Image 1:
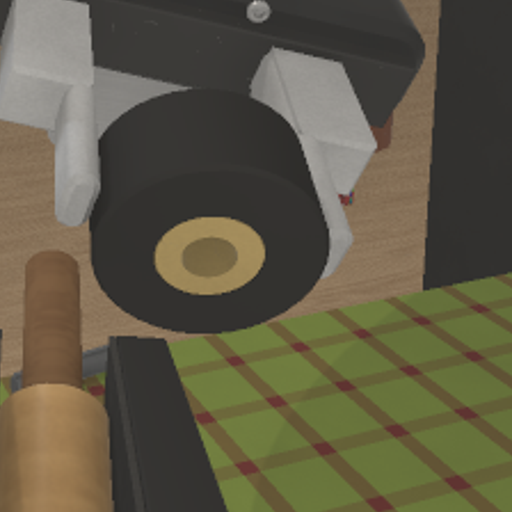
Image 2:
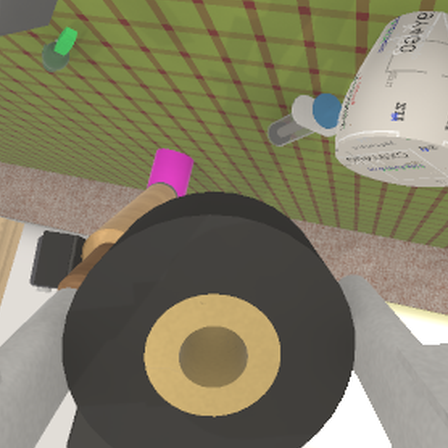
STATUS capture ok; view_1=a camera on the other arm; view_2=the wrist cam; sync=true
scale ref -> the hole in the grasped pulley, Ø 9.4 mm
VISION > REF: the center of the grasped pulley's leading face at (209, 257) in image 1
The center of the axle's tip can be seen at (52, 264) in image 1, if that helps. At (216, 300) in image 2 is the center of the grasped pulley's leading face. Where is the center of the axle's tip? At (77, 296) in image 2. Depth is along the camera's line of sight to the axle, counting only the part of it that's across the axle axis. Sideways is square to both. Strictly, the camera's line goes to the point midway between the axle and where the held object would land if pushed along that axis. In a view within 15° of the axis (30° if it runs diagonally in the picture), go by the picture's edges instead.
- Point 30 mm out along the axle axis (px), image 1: (52, 141)
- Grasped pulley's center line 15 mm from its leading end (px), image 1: (198, 196)
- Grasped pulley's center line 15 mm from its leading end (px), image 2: (214, 338)
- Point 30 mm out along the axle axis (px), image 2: (7, 376)
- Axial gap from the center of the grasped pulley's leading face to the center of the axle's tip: 11 mm
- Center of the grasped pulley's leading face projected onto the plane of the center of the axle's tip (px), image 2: (217, 281)
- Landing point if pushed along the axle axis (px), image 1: (218, 307)
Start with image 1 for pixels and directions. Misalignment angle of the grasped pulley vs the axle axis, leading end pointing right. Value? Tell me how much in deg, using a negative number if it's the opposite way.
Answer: -0.3
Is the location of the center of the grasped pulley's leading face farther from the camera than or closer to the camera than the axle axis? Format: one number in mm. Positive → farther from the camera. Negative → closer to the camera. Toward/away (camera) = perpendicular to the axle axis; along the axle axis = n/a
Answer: 12
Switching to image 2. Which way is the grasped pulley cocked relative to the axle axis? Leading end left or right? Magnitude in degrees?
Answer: 0.3° left
